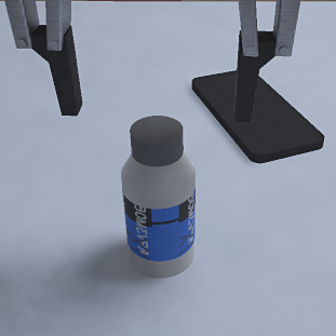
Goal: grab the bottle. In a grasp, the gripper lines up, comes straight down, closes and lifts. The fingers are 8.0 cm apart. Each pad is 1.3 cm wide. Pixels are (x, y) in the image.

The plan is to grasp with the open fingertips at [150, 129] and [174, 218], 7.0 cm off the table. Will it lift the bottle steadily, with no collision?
Yes
